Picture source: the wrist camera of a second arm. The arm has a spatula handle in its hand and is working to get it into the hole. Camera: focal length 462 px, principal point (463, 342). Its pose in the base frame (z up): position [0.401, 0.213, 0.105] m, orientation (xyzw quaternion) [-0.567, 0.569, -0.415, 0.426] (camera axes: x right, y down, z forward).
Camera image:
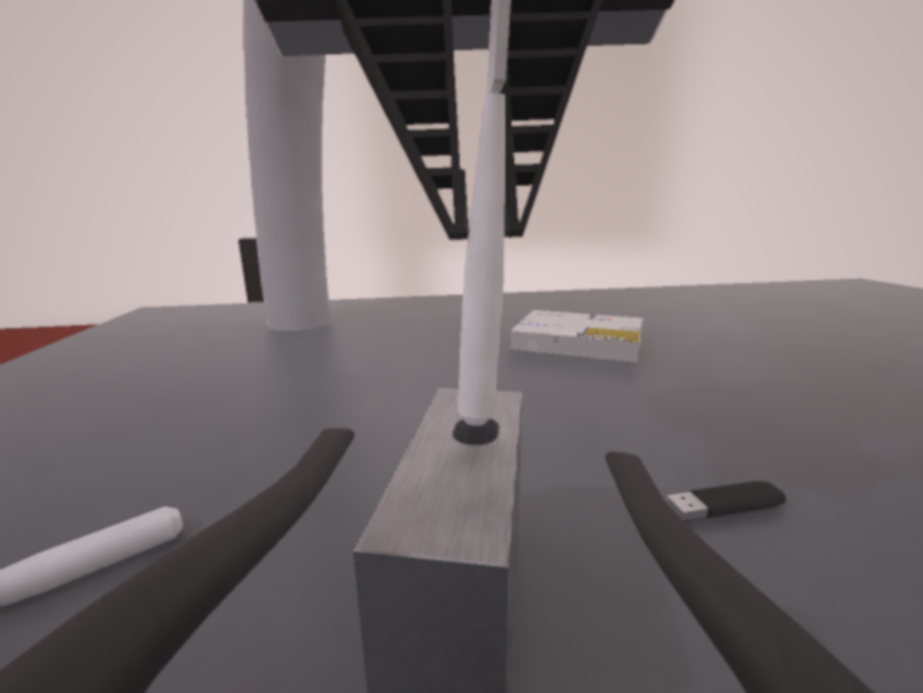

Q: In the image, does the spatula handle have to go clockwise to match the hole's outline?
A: Yes.
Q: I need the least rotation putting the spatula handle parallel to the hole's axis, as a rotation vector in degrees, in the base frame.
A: [-3, 1, 0]
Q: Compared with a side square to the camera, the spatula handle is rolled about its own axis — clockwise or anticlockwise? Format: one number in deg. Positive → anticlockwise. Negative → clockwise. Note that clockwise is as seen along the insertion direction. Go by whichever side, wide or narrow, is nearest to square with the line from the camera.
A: 4
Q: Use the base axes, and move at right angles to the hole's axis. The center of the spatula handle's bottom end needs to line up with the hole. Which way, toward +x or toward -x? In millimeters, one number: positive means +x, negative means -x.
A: 3.3
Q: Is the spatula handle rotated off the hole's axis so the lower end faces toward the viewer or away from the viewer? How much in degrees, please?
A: 0°
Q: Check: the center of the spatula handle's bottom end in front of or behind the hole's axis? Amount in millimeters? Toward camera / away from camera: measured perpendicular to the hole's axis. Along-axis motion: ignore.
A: in front, 3.3 mm
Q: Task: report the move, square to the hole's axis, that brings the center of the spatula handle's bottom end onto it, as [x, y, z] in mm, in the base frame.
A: [3.3, -0.4, 0.0]
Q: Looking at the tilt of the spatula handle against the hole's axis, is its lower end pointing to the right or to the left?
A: left
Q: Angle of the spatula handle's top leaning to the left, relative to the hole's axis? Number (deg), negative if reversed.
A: -3
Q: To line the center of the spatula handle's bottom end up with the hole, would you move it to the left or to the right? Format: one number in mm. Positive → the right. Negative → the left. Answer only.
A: 0.3
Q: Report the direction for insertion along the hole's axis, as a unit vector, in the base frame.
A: [0.00, 0.00, -1.00]
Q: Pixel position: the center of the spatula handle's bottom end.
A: (475, 418)
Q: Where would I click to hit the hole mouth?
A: (476, 430)
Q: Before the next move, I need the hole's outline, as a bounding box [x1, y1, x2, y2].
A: [452, 416, 499, 445]
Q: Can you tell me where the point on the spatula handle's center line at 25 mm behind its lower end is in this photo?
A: (479, 342)
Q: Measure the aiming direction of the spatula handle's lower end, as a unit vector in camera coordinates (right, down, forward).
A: [-0.05, 0.95, 0.30]
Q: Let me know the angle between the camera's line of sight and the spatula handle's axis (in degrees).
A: 63°
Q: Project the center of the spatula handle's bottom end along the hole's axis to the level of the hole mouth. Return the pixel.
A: (475, 434)
